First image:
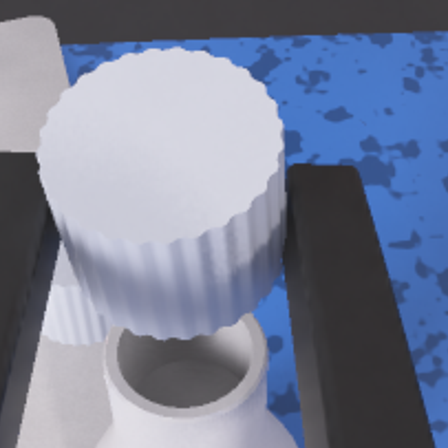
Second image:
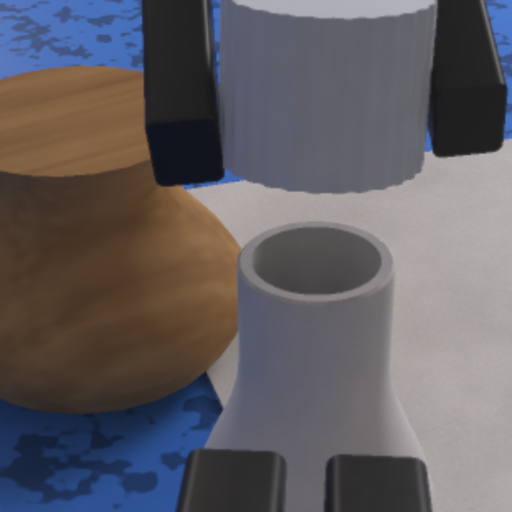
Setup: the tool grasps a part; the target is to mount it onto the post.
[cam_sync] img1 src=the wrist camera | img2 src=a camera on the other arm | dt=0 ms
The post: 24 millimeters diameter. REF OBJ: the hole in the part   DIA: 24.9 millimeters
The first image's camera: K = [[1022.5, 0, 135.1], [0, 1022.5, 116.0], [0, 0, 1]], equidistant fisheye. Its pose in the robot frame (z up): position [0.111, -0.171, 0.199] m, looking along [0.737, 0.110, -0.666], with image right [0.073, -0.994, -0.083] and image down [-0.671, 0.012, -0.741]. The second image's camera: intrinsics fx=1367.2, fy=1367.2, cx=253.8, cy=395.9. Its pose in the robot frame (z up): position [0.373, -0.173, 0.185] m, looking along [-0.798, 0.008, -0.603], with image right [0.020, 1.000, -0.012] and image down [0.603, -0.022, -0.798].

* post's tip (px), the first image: x=184, y=350
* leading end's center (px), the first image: x=178, y=244
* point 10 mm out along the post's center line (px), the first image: x=181, y=308
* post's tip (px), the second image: x=316, y=259
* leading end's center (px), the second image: x=320, y=158
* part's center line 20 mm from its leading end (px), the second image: x=327, y=14
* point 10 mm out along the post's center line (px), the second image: x=317, y=201
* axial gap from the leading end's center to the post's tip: 19 mm
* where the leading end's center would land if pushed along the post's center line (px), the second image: x=318, y=273
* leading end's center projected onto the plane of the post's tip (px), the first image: x=185, y=328
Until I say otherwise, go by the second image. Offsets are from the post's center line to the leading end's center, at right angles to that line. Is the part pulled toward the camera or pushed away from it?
pulled
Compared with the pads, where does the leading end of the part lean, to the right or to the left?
left
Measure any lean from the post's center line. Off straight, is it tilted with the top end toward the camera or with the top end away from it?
Top away
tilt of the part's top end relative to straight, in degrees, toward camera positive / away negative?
-9°
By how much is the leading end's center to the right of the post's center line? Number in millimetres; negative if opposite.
0
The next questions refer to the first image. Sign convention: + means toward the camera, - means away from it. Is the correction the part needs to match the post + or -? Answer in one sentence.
The correction is +.
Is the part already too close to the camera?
No
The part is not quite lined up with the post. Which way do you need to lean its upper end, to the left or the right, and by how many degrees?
To the right, 3°
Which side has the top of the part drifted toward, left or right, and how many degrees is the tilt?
Left, 3°
